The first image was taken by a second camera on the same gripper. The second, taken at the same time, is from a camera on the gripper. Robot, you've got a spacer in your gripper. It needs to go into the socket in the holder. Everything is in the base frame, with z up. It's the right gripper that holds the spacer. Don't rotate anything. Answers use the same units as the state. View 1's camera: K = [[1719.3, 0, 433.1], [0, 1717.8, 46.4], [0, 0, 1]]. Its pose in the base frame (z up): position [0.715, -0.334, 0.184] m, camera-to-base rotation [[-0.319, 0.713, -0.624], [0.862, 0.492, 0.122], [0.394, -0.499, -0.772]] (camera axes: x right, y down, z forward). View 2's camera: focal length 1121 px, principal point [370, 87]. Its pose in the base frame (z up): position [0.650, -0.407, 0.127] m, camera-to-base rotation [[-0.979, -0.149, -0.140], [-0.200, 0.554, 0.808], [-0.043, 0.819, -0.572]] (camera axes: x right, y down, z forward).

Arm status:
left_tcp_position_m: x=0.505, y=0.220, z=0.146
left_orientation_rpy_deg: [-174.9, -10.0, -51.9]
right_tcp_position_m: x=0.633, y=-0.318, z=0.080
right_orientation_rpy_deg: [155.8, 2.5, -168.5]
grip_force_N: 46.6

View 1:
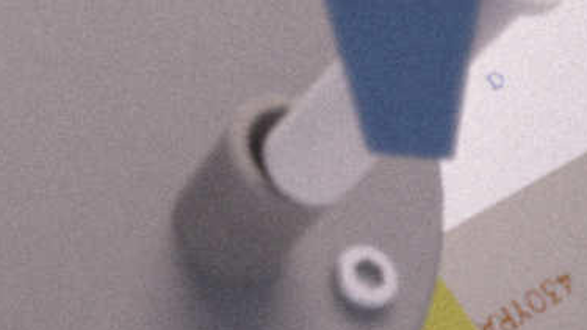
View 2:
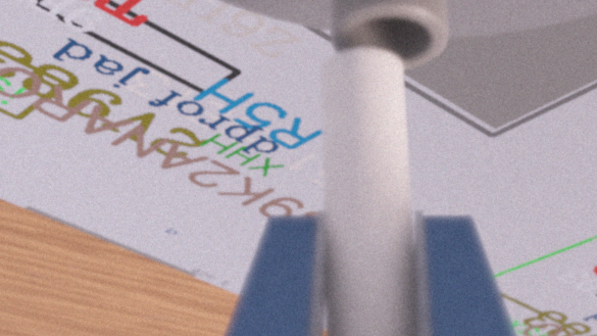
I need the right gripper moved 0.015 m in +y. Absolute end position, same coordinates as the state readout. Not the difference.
x=0.633, y=-0.303, z=0.080
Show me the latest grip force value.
46.6 N
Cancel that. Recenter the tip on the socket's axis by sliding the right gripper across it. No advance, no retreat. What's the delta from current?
x=-0.002, y=-0.001, z=0.000
